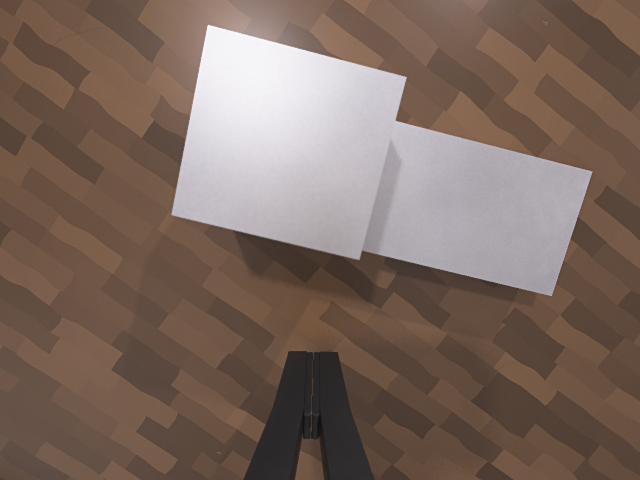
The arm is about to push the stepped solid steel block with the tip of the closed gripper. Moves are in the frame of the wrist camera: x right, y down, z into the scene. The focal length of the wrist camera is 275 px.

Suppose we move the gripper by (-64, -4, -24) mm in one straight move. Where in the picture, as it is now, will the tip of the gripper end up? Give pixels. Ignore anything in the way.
(115, 382)

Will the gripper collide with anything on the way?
No

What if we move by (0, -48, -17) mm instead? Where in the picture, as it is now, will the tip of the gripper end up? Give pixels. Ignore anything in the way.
(311, 246)
